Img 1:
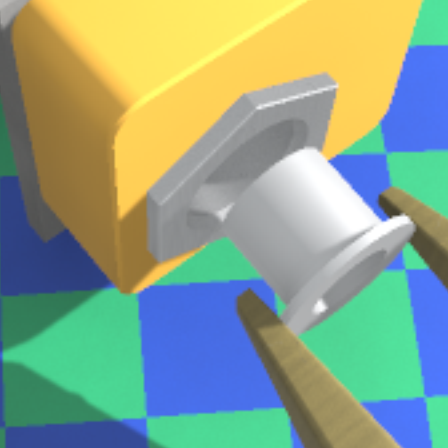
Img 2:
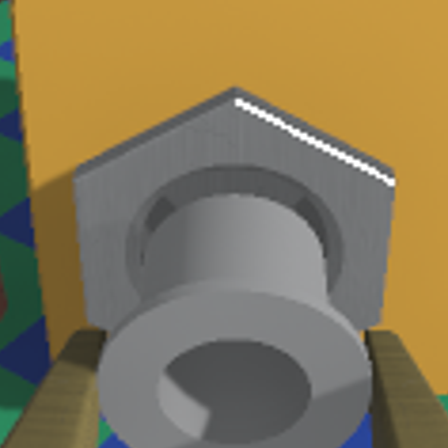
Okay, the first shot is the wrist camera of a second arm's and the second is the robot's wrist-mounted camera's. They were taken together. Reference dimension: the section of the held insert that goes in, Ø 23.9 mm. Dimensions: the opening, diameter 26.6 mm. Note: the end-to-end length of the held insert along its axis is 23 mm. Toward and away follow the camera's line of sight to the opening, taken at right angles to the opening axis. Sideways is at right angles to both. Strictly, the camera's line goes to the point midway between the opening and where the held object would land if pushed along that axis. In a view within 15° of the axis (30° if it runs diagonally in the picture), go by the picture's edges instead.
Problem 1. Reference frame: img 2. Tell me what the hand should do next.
Tilt the held insert's rear end 2° closer to the camera, pivoting on its leading end. Shift the held insert 0.003 m farther from the camera. Then guide it straight in.

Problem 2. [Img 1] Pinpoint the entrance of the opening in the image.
(248, 175)

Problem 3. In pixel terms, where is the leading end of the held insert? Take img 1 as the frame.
(270, 191)

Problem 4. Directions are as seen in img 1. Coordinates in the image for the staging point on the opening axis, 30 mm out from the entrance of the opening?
(349, 288)

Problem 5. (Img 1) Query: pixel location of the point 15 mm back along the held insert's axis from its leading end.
(321, 249)

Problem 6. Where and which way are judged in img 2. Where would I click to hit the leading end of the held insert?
(234, 267)

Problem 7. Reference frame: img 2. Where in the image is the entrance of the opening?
(234, 257)

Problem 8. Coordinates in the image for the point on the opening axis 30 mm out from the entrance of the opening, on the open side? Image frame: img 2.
(233, 410)

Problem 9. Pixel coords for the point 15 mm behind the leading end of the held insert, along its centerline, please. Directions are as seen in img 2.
(234, 345)

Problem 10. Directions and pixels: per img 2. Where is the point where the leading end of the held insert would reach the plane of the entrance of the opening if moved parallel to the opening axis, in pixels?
(234, 238)

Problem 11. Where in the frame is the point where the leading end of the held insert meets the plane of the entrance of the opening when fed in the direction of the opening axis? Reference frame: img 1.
(249, 167)

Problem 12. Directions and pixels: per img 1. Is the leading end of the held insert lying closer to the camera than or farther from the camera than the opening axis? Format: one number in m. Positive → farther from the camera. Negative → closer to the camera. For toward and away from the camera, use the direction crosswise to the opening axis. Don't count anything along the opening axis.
-0.003

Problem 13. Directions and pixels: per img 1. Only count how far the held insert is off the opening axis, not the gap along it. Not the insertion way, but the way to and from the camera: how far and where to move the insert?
3 mm farther from the camera
